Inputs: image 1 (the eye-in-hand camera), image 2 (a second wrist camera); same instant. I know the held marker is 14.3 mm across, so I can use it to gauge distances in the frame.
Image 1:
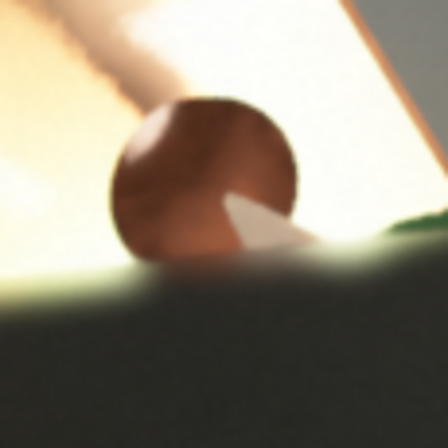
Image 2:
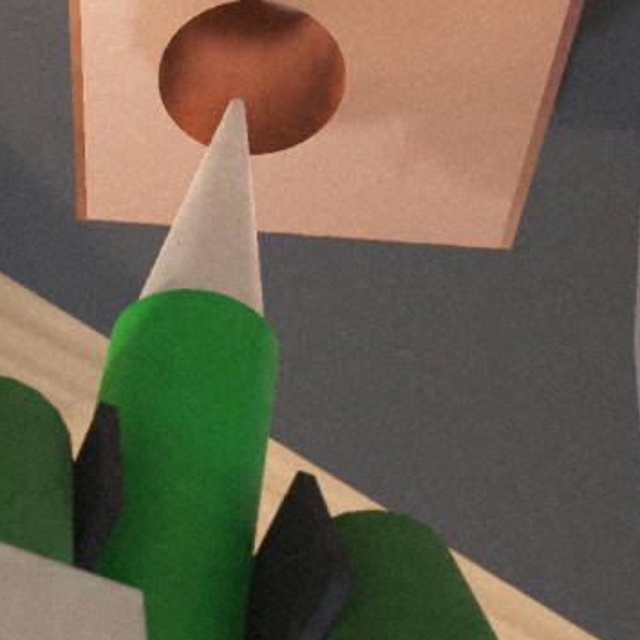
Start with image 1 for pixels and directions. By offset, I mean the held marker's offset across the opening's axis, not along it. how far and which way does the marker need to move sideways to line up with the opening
2 mm left
